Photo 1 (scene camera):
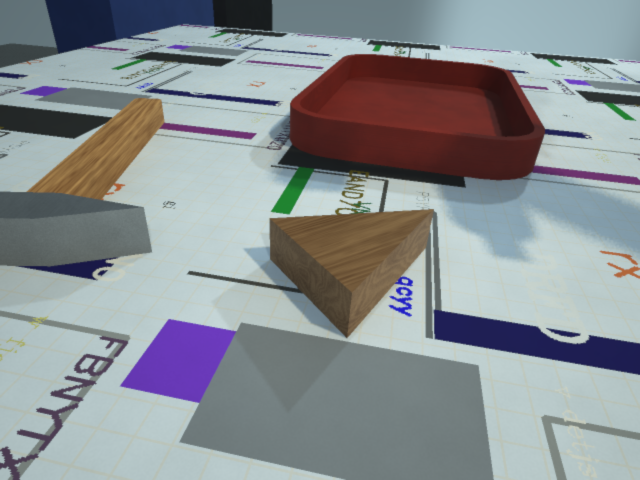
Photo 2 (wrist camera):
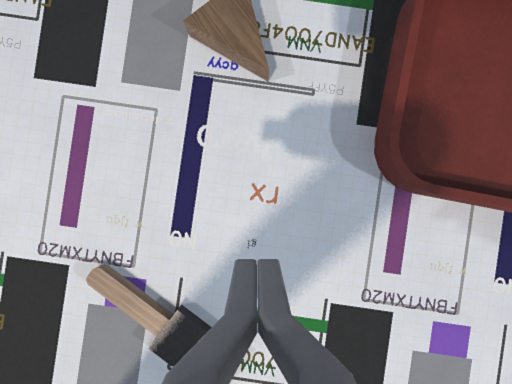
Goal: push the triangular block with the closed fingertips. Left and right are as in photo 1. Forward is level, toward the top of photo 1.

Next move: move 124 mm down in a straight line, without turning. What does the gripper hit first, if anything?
Nothing
